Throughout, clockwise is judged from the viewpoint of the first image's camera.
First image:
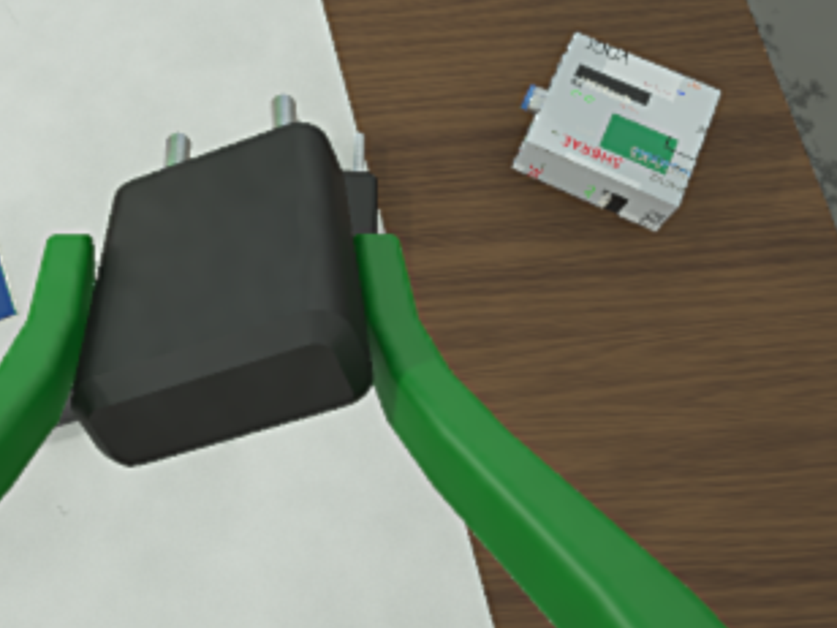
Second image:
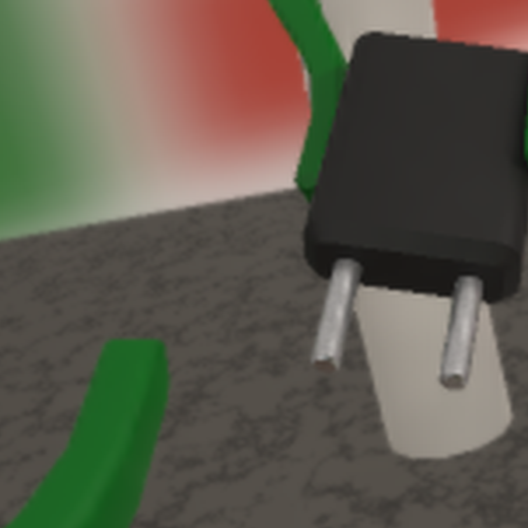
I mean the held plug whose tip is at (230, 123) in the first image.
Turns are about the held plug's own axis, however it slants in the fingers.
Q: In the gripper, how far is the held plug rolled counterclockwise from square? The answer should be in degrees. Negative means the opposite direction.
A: 23
